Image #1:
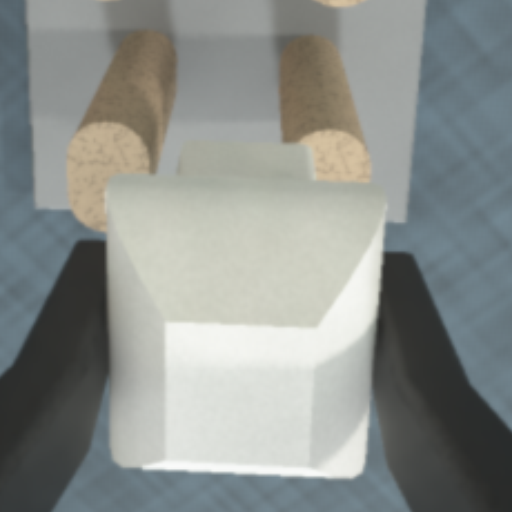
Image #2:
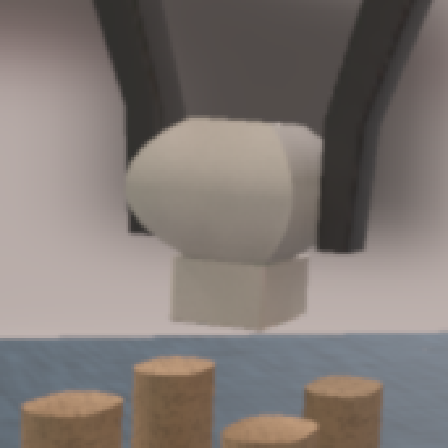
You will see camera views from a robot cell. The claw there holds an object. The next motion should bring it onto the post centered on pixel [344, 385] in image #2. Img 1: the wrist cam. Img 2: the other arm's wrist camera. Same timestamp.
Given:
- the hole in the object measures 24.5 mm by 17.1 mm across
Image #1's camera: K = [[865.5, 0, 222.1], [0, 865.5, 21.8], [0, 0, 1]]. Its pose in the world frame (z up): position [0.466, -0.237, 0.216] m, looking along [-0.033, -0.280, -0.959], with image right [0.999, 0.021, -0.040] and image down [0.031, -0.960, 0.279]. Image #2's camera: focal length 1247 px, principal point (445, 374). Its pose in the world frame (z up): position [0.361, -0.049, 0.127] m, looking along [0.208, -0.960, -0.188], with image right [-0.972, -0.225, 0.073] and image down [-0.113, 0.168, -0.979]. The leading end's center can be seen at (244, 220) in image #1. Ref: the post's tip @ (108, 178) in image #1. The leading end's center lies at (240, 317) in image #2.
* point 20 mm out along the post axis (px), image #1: (87, 233)
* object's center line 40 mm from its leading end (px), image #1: (239, 377)
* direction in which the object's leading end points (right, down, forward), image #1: [0.04, -0.28, 0.96]
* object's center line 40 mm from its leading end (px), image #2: (247, 138)
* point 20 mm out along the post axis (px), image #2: (349, 297)
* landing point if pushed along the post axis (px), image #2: (237, 372)
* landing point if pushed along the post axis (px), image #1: (245, 186)

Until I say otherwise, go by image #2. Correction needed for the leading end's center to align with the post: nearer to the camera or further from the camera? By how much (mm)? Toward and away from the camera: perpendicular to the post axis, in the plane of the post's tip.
nearer, 9 mm

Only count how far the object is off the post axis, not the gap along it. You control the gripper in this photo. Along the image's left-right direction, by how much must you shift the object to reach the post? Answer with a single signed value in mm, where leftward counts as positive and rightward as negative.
-24 mm

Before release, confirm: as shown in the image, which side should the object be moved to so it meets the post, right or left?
Right

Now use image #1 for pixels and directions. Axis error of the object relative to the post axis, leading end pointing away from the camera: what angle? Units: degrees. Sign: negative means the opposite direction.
0

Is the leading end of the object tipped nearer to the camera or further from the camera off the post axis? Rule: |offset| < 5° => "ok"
ok
